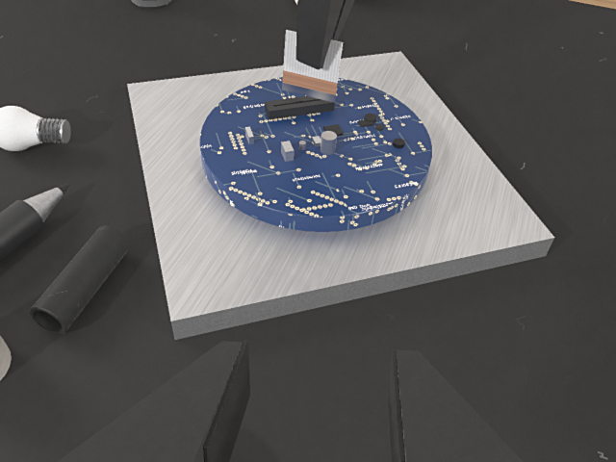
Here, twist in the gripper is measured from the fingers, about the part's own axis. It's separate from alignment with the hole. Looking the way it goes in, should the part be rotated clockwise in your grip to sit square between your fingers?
Yes
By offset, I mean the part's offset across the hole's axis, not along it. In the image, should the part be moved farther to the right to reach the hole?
No
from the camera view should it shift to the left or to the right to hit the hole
to the left
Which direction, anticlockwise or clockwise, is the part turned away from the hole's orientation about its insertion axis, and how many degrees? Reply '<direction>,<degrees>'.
clockwise,35.4
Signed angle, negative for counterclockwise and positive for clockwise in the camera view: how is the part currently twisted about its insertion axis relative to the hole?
35.4°
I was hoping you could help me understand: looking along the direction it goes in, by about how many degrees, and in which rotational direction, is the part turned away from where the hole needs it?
35.4° clockwise
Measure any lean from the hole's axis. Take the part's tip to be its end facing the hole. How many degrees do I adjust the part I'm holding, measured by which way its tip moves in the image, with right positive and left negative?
2.3°
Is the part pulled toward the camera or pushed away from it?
pulled
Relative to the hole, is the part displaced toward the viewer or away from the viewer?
Toward the viewer
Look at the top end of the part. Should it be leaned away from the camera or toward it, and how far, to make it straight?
Toward the camera, 3.1 degrees
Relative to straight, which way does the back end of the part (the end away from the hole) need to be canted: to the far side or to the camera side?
Camera side
